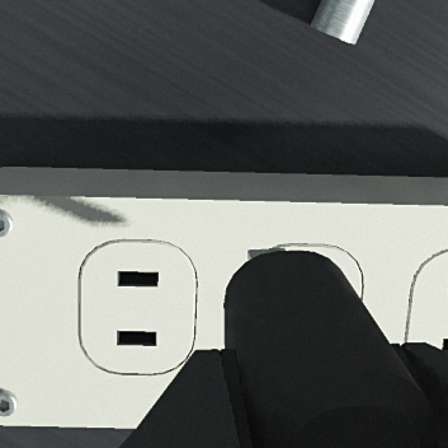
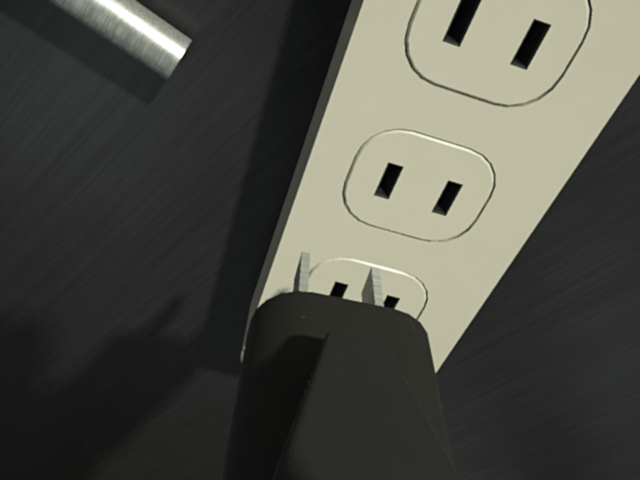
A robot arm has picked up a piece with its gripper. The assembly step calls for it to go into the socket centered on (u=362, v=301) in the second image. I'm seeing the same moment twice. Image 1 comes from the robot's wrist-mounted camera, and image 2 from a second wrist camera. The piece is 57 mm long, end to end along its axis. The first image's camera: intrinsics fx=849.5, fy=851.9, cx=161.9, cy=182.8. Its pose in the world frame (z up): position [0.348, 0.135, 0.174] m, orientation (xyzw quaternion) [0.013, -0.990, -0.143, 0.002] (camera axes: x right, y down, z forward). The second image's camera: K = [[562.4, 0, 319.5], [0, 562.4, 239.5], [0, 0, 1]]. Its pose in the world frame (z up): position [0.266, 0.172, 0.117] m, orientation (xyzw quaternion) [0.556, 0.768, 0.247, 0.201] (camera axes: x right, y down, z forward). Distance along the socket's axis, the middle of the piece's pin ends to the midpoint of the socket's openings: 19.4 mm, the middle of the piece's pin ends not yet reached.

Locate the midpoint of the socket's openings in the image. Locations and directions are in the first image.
[137, 309]
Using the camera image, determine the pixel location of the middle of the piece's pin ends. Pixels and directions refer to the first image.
[265, 287]
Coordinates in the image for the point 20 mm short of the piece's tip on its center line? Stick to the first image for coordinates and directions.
[288, 341]
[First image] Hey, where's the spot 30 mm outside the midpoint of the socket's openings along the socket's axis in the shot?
[131, 387]
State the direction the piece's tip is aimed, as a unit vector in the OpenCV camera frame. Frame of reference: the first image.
[-0.05, -0.28, 0.96]
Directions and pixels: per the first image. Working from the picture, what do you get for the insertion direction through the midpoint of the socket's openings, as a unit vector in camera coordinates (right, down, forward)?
[0.00, -0.28, 0.96]
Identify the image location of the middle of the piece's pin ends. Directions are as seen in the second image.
[336, 272]
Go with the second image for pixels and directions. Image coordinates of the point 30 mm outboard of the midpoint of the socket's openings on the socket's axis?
[366, 409]
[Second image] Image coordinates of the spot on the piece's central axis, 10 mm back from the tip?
[336, 309]
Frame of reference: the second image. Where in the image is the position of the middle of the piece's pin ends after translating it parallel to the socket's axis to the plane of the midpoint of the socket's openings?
[337, 211]
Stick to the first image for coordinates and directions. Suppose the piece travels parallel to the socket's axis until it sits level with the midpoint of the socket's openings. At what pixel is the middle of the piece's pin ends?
[254, 246]
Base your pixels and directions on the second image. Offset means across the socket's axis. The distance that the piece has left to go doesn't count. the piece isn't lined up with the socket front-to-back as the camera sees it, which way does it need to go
back, away from the camera
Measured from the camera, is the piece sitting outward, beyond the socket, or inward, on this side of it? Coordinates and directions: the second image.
Inward
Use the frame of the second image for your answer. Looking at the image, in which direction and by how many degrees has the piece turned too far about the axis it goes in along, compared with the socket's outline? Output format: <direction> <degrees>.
counterclockwise 3.6
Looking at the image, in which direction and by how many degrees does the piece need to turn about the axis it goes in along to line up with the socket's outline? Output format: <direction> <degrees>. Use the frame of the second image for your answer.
clockwise 3.6
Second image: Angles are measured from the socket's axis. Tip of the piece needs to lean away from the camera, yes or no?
No
